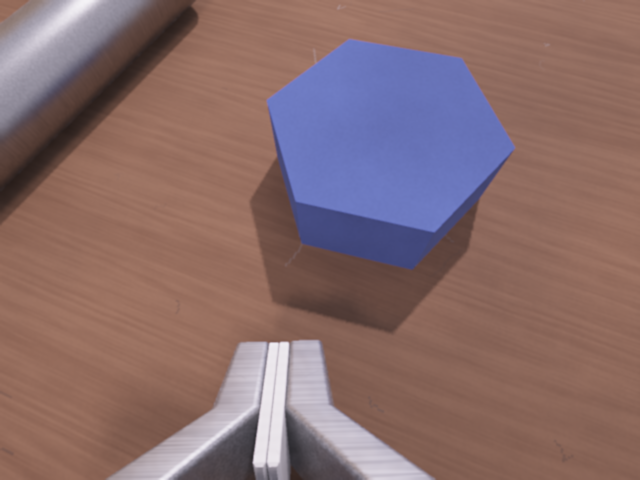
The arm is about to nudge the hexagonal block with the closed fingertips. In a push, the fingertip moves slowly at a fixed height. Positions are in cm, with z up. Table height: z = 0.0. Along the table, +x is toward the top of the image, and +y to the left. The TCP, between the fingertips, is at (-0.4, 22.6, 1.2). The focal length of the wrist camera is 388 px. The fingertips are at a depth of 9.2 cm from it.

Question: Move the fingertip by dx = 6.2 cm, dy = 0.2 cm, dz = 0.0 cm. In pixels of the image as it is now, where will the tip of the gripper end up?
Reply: (283, 158)

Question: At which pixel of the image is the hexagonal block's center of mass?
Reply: (380, 152)

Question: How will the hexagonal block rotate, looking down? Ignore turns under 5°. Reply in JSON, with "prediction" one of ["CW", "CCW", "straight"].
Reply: {"prediction": "CW"}

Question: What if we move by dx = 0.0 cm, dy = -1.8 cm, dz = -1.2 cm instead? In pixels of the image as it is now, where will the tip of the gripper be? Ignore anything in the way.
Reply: (354, 377)

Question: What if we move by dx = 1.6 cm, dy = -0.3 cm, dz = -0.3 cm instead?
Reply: (295, 310)

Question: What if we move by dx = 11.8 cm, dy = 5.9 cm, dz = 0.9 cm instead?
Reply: (122, 11)

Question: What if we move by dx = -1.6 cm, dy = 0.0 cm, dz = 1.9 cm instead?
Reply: (267, 456)
